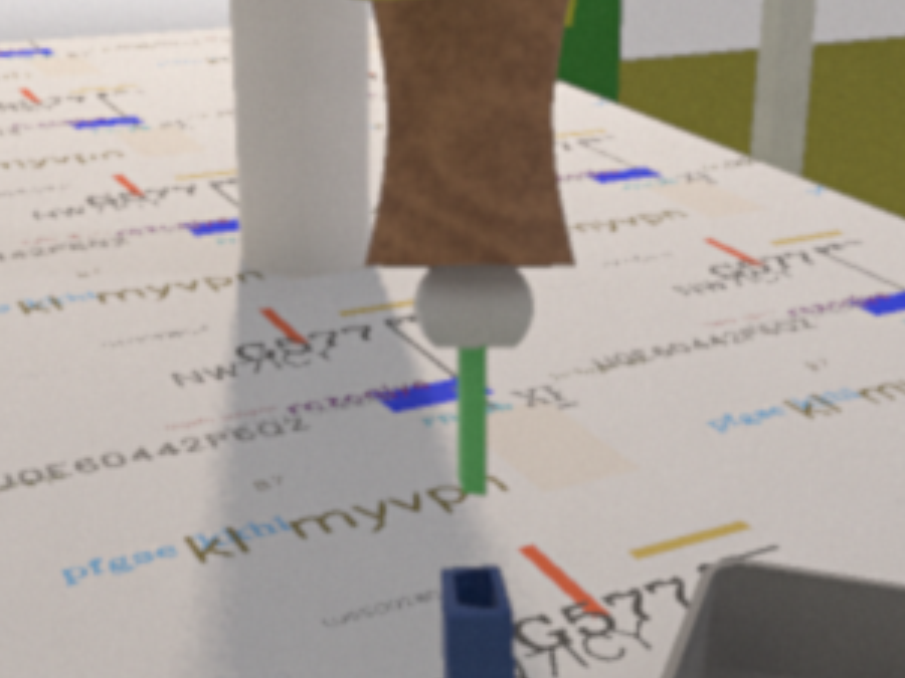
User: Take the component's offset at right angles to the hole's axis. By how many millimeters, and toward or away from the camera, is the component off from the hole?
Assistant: 4.7 mm away from the camera.
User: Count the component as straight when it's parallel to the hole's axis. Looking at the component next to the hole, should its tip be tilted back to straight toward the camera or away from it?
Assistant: Its tip should be tilted back away from the camera.
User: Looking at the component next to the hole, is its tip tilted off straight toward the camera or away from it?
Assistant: Its tip is tilted off toward the camera.
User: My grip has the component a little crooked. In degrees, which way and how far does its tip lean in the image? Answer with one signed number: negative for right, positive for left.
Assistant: 2°
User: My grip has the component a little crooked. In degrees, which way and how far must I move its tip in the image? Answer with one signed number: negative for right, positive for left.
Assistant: -2°
